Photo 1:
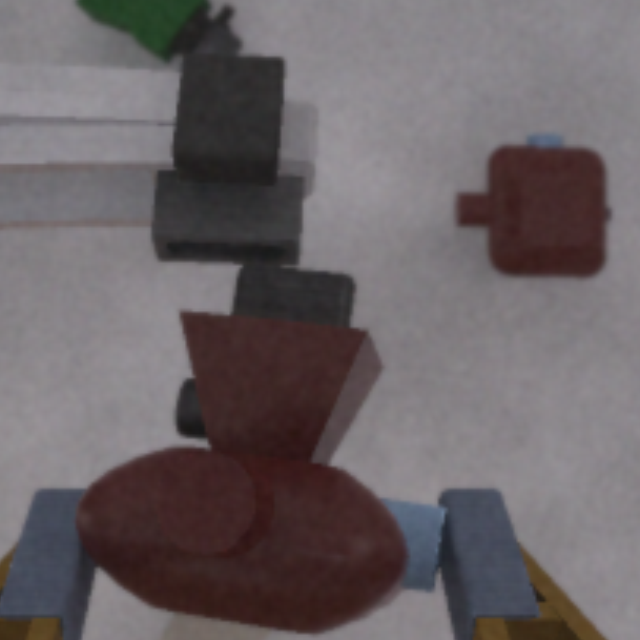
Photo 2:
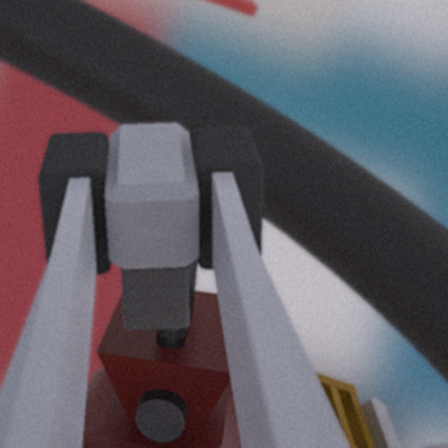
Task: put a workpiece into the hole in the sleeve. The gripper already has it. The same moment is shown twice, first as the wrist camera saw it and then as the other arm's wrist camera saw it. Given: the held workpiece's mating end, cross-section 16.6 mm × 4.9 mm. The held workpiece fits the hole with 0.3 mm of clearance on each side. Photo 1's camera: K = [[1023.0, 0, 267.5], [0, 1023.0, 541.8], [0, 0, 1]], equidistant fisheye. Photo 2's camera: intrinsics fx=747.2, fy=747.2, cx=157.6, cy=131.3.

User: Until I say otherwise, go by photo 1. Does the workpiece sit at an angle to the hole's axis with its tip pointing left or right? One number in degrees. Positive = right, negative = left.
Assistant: 6

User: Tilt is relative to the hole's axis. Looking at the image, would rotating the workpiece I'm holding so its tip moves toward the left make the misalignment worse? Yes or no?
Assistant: No

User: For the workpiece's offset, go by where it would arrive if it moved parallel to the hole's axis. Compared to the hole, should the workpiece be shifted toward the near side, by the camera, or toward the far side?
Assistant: Toward the far side, 5 mm.

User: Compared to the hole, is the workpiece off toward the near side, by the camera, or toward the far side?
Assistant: Toward the near side, 5 mm.

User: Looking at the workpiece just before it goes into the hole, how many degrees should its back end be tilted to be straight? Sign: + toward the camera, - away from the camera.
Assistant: +6°

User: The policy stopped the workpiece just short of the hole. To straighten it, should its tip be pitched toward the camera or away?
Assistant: Its tip should be pitched away from the camera.

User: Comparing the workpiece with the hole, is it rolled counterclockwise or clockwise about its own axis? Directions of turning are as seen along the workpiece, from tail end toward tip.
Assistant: counterclockwise

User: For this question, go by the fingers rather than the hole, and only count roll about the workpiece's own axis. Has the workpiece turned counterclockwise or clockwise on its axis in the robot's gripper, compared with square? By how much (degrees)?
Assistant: counterclockwise, 12°
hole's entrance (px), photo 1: (226, 252)
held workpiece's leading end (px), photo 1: (297, 273)
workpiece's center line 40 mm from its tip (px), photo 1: (253, 559)
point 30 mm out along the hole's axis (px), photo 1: (212, 455)
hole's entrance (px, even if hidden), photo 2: (155, 288)
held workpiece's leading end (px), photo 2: (179, 273)
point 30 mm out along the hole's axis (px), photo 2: (160, 432)
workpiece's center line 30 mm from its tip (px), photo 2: (168, 418)
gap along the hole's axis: 4 mm
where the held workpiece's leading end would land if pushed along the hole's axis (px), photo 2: (179, 252)
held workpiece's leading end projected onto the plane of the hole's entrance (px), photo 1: (299, 244)
